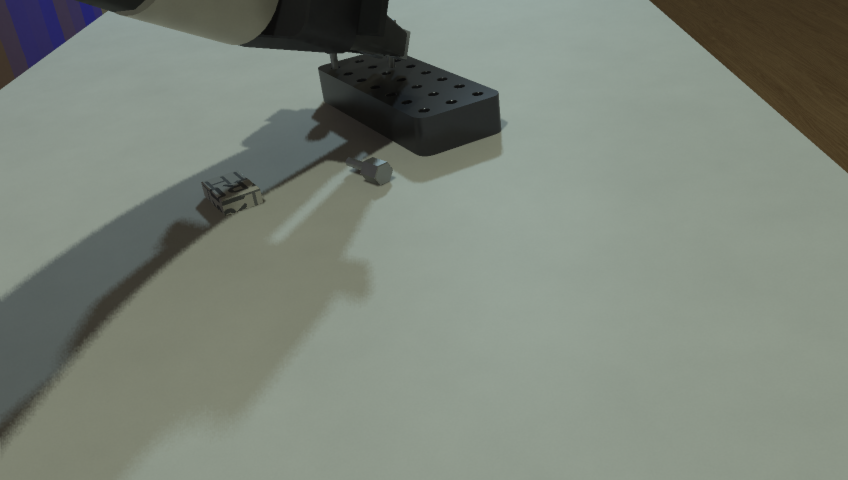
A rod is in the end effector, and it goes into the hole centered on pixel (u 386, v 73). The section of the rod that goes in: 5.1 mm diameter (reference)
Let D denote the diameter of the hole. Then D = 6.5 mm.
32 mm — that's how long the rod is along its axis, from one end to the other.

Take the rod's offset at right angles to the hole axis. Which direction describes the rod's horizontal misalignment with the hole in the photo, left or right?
Right
